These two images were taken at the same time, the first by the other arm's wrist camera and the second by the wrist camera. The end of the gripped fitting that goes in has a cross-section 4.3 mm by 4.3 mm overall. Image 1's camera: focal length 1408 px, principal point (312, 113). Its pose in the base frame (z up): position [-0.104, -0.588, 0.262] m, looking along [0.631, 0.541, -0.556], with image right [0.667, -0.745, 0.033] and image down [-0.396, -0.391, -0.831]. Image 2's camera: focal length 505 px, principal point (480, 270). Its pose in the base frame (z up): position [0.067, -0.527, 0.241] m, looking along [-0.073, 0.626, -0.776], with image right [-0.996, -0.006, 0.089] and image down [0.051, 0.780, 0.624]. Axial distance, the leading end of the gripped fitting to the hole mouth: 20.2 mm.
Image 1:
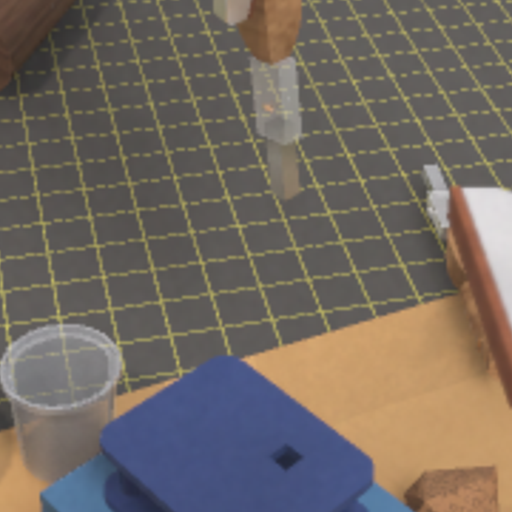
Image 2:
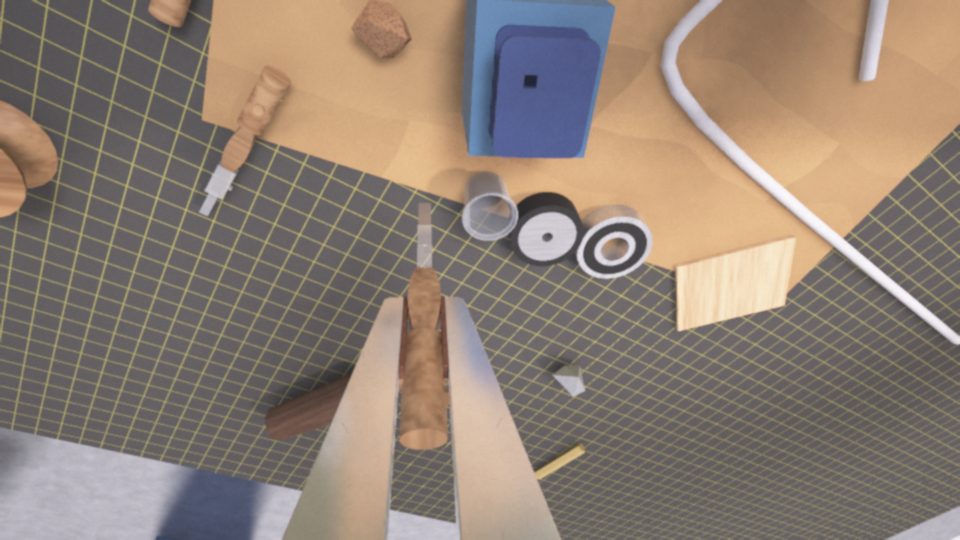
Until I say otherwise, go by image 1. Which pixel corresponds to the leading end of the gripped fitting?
(285, 193)
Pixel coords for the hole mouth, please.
(286, 457)
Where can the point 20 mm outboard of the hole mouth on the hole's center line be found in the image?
(288, 378)
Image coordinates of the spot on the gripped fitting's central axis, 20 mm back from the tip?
(277, 108)
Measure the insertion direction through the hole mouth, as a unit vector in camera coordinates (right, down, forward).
[-0.03, 0.83, 0.56]
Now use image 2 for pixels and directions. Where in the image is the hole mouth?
(530, 81)
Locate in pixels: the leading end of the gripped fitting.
(424, 207)
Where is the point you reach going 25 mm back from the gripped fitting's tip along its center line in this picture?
(424, 257)
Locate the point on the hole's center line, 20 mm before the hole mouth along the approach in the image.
(540, 102)
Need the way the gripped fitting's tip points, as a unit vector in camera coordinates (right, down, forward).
[-0.07, -0.74, 0.66]
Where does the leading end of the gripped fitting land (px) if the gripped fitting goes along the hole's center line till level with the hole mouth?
(424, 180)
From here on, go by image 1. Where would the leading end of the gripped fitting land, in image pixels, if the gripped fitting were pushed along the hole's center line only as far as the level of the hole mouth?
(283, 268)
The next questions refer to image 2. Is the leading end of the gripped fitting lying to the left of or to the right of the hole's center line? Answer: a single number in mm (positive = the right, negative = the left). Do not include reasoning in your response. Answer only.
-46
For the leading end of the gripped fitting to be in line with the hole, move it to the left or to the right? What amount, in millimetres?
46 mm right
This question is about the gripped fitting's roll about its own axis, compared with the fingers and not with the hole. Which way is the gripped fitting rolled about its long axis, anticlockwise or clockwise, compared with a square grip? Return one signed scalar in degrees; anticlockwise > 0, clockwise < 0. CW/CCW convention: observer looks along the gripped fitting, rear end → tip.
0
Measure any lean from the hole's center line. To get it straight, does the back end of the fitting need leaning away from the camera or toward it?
Toward the camera
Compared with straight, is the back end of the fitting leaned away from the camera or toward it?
Away from the camera
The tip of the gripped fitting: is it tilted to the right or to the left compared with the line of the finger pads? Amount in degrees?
0°
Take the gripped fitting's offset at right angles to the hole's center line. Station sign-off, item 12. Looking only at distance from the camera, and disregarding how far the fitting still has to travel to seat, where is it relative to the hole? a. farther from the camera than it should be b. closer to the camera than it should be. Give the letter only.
a
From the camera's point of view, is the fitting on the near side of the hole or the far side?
The far side.
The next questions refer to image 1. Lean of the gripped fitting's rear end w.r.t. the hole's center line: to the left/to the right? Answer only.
Left
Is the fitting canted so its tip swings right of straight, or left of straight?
Right
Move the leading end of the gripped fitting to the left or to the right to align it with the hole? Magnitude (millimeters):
2 mm right
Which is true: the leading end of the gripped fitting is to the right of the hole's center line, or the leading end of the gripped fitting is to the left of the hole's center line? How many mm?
2 mm left
